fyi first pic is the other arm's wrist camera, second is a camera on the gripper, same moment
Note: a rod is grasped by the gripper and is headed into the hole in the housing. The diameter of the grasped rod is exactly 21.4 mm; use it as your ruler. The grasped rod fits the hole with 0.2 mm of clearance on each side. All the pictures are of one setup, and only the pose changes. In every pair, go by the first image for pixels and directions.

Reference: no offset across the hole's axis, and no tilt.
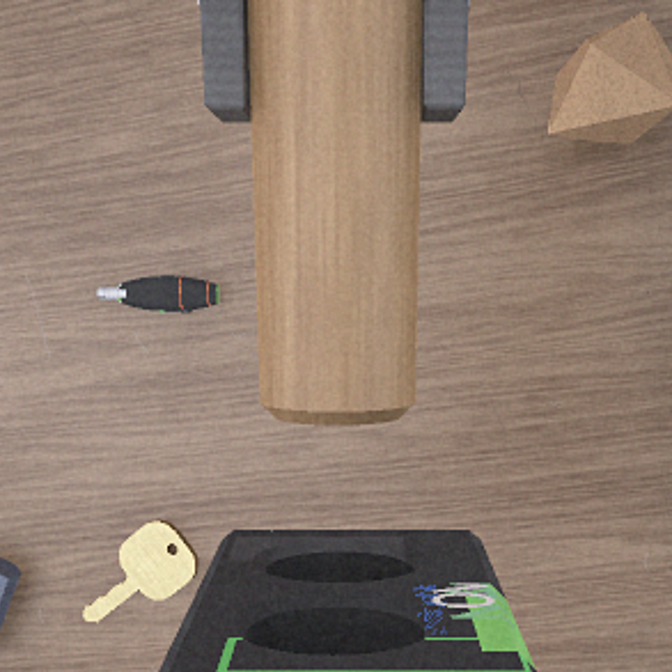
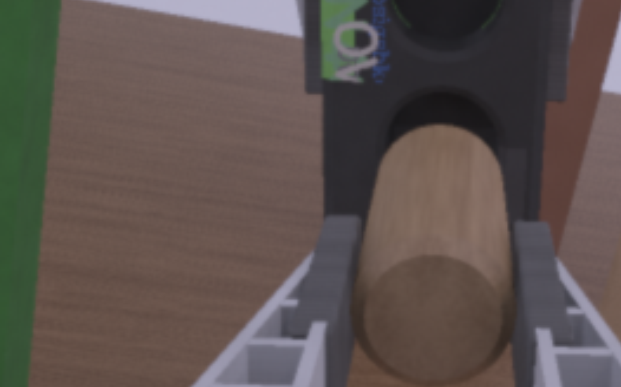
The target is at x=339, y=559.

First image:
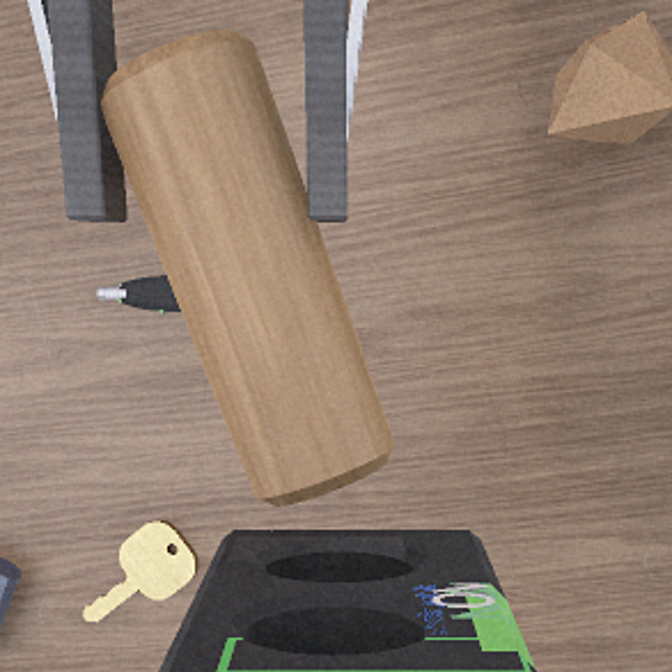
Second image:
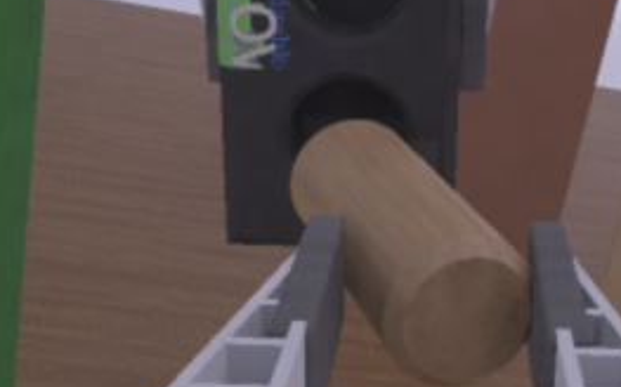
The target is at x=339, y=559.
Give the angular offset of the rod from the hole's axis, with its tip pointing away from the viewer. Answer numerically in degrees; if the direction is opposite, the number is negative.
-2

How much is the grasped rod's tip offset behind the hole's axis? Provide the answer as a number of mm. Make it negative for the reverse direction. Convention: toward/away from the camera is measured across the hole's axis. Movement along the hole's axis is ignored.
3.3

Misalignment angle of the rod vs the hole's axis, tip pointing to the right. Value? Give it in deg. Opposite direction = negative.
20

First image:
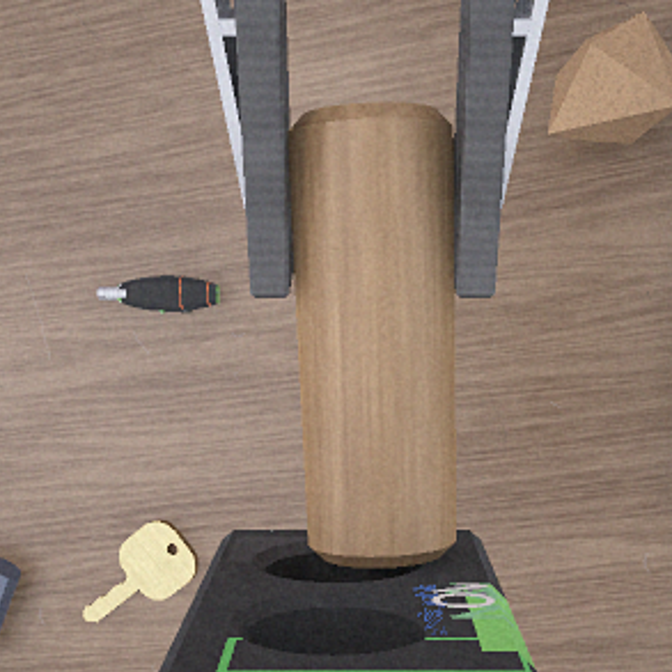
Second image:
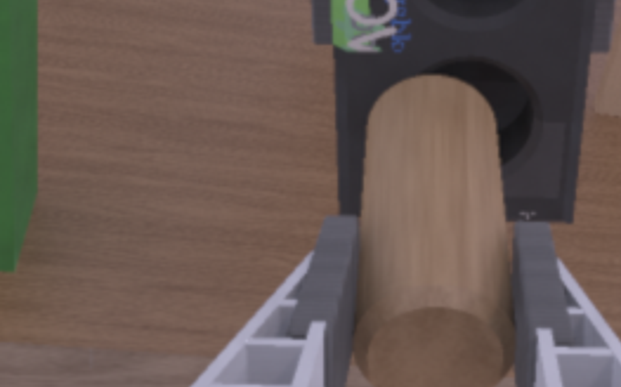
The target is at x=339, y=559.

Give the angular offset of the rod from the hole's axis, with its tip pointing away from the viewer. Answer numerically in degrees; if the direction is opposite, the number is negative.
-2

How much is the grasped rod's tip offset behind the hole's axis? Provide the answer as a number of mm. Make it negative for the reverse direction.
0.3

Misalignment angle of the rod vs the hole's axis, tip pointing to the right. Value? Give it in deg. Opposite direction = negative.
2

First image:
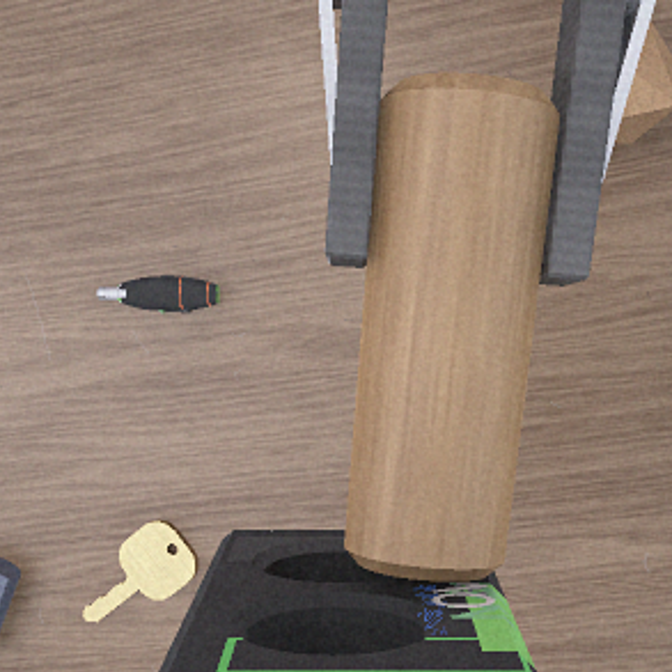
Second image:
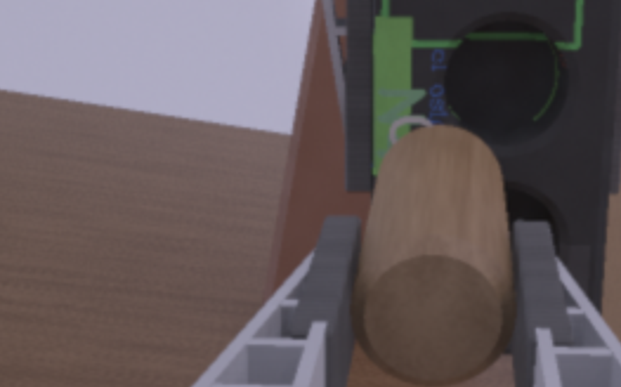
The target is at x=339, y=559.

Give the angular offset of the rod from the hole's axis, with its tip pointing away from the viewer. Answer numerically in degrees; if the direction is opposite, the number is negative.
-4

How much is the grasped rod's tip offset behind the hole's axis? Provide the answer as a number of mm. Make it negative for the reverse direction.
-12.4

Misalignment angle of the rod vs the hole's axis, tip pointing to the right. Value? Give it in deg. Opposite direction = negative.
-5
